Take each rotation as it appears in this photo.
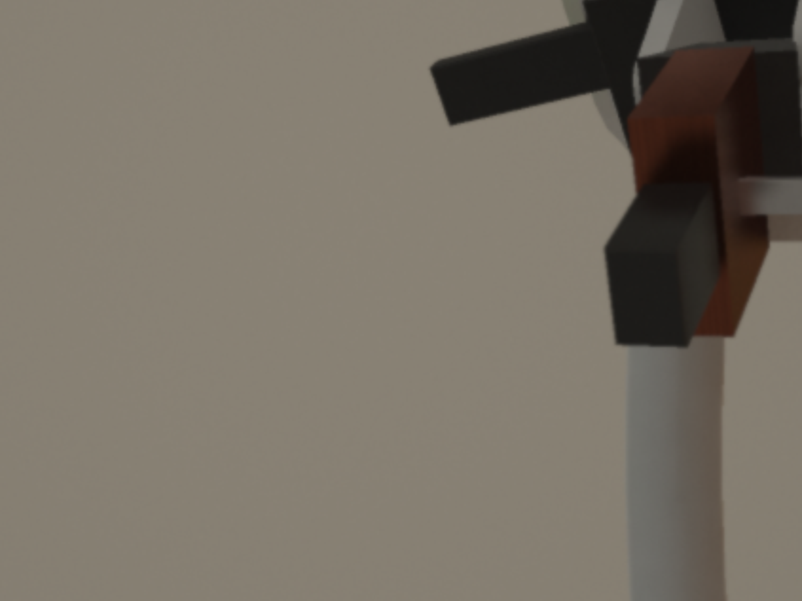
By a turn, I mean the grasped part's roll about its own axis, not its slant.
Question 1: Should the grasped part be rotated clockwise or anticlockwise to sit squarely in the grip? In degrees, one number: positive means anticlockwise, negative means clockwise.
11

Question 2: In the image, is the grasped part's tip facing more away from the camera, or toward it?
toward

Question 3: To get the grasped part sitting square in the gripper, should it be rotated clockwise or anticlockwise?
anticlockwise
